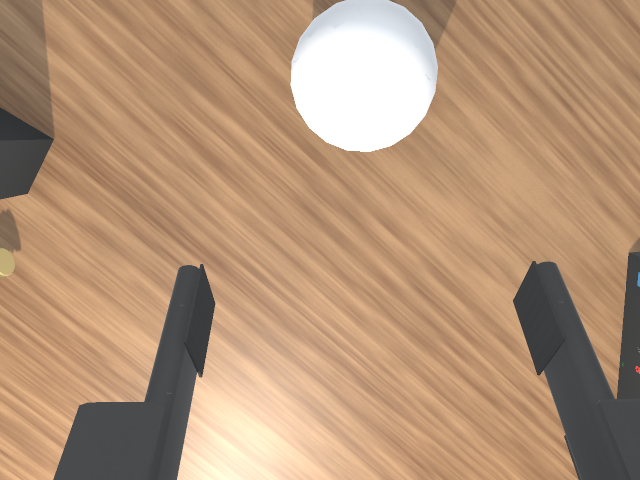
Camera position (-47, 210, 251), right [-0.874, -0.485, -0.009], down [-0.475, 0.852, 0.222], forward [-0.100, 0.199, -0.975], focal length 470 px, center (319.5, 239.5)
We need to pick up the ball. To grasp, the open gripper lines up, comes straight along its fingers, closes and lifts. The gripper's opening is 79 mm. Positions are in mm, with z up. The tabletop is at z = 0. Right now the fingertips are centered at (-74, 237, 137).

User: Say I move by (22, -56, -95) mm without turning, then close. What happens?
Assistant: It's held firmly, and lifts cleanly.

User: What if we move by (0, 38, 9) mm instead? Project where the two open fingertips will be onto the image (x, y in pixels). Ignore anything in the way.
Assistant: (135, 419) and (450, 418)

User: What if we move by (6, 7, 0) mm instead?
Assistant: (177, 295) and (487, 292)

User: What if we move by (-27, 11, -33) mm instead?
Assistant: (290, 319) and (528, 317)

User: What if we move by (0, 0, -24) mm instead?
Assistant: (228, 259) and (489, 257)
